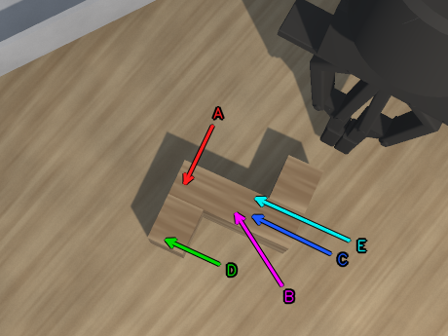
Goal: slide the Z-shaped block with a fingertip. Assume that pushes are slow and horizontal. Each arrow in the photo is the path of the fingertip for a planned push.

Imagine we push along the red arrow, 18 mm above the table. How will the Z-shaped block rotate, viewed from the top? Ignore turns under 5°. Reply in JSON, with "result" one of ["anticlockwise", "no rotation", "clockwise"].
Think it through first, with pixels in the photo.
The push goes from [212, 126] to [185, 182].
In the photo, it goes mostly down.
The center of mass is at [234, 207].
The push's line passes left of the center of mass.
Pushing down, left of the center of mass, turns it counterclockwise.
Answer: {"result": "anticlockwise"}
